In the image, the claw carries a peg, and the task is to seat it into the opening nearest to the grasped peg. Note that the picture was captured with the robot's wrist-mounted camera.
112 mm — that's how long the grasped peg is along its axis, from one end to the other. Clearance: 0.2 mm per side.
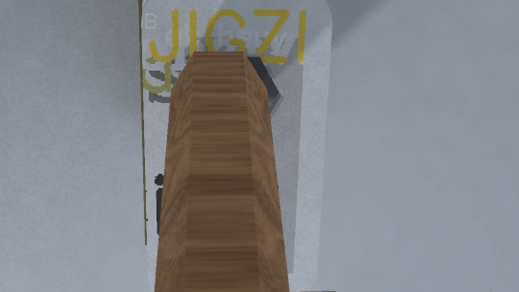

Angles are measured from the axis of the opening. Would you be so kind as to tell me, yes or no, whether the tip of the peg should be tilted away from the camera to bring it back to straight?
Yes
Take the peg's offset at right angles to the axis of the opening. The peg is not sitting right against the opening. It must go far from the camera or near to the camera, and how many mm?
Far from the camera, by 5.3 mm.
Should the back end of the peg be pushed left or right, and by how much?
Right, 9°
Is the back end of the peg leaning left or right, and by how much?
Left, 9°
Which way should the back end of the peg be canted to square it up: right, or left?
It should be canted right.
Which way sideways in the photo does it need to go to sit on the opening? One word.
right
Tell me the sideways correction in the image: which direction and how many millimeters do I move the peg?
Right, 2.8 mm
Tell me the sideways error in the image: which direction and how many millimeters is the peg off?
Left, 2.8 mm
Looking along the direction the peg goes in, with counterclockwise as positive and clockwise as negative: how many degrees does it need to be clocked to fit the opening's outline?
-2°
